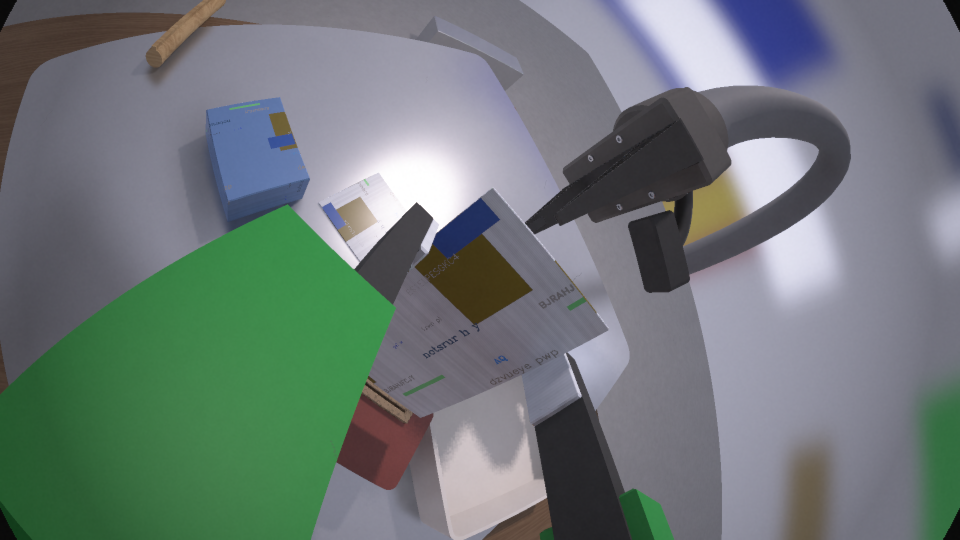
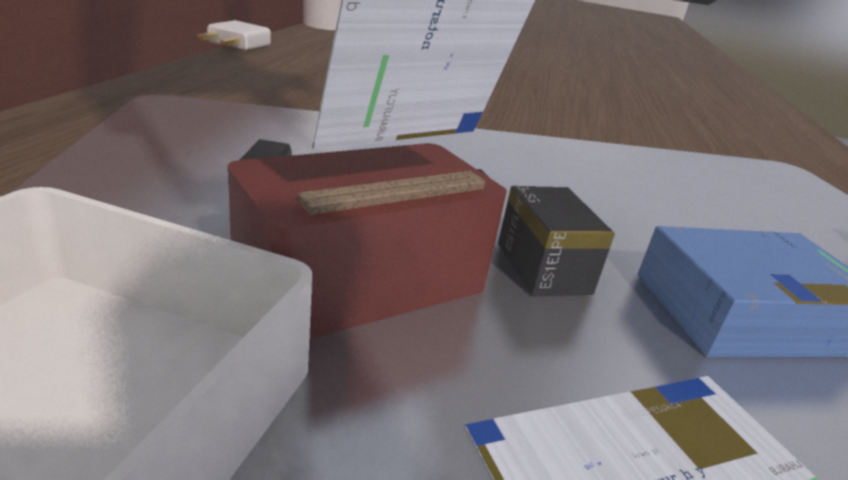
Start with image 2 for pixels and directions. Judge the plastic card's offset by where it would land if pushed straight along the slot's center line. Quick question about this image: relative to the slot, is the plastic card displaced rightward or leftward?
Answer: It's displaced leftward.
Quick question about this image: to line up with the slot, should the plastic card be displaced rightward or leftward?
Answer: It should be displaced rightward.
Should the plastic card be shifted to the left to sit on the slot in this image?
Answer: No
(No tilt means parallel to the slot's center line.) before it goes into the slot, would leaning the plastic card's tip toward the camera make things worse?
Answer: no
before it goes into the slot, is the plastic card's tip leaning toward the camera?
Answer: no
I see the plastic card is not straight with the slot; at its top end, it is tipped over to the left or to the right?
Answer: It is tipped to the right.
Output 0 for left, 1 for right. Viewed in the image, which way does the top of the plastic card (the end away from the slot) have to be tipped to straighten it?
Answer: 0
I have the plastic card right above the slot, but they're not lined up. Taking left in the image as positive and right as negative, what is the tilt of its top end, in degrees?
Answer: -10°
